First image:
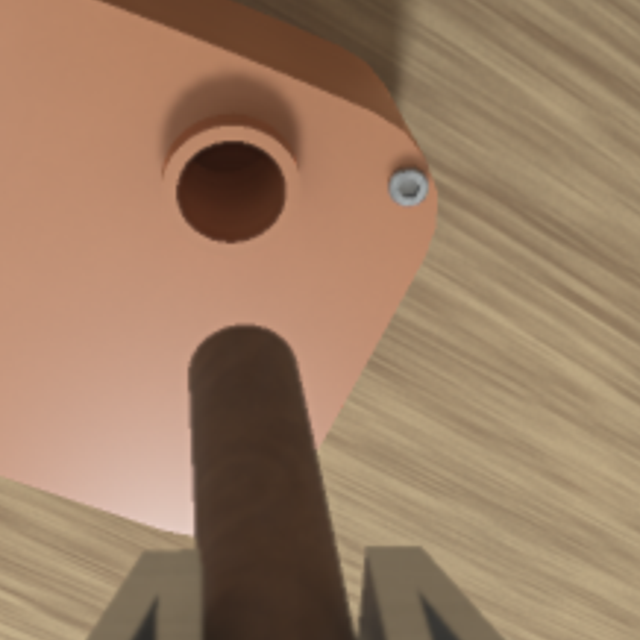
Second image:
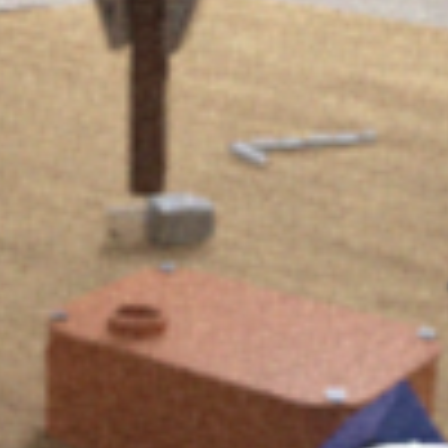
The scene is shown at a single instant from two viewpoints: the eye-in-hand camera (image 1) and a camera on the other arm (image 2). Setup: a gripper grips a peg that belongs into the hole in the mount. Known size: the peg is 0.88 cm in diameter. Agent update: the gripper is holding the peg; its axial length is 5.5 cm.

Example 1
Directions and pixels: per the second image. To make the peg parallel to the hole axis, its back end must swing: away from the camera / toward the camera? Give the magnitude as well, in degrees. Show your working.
If it were straight, the peg would be seen about 74° from end-on
It's seen about 72° from end-on
Its back end leans 74 - 72 = 2° toward the camera, so its tip points away from the camera
Answer: Away, 2 degrees
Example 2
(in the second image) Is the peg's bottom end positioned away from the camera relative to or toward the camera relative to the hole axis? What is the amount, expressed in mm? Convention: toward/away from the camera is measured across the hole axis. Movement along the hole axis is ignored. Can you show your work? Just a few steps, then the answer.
The second image: tip at (146, 192), hole at (137, 312)
The first image: tip at (242, 371), hole at (231, 192)
Let g be the gap along the axis, d the offset away from the second image's camera, and s the offset to the right in the second image
s ≈ 0.8 mm
In the second image it looks 26.6 mm out along the axis: 0.94 g + 0.35 d = 26.6
In the first image it looks 14.1 mm out along the axis: 0.36 g + 0.93 d + 0.08 s = 14.1
Solving: g = 26.5 mm, d = 4.8 mm
Answer: Away, 4.8 mm
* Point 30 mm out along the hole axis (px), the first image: (245, 337)
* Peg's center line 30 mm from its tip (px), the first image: (273, 611)
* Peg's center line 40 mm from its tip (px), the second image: (150, 12)
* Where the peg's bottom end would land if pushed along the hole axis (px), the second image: (141, 305)
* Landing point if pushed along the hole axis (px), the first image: (231, 238)
